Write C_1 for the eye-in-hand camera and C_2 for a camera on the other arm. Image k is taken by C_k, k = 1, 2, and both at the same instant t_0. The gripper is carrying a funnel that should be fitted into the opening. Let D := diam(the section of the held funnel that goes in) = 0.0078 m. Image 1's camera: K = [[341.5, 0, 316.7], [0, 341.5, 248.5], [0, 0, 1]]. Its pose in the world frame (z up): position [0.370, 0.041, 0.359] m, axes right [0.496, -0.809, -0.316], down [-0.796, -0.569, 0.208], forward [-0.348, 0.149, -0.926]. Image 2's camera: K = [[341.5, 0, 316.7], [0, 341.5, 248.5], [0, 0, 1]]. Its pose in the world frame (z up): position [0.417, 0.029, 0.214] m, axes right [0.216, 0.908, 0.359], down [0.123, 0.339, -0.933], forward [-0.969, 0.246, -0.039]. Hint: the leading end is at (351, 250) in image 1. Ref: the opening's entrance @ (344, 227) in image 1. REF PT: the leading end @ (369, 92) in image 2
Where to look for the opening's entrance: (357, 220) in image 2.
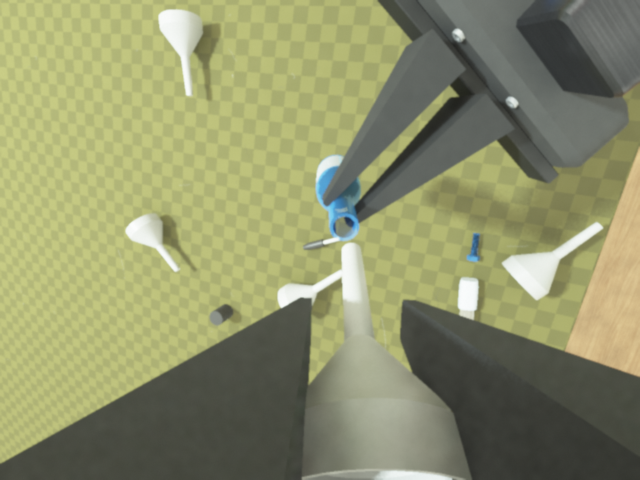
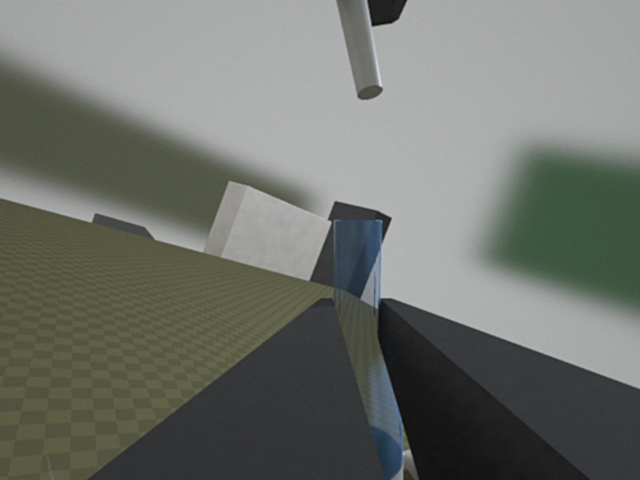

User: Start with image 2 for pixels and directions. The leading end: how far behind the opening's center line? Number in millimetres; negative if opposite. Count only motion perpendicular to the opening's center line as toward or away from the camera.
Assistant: -2.9
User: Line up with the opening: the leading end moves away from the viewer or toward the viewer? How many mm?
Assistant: Away, 2.9 mm
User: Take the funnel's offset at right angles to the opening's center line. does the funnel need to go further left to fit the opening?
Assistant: yes
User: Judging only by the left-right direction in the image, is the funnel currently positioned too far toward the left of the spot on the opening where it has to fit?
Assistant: No
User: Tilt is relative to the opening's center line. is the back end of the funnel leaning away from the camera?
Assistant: yes
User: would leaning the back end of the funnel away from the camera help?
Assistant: no
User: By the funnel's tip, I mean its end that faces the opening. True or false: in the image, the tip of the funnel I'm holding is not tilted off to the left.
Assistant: True
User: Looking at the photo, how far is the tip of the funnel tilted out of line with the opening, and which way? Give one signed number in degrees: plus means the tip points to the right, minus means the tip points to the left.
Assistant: 11°
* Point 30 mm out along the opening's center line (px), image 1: (349, 259)
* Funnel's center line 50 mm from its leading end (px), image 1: (364, 397)
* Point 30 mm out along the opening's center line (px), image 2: (359, 100)
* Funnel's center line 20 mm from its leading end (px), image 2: (354, 17)
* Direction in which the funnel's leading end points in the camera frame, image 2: [0.17, 0.98, -0.10]
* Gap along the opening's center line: 30.8 mm
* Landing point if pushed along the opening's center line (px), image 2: (368, 220)
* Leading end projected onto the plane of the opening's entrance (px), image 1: (345, 218)
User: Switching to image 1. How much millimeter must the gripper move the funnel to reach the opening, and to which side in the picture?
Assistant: 1.2 mm to the left
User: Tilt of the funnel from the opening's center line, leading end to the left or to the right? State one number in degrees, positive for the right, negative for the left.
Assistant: 3
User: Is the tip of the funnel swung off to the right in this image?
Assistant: Yes.
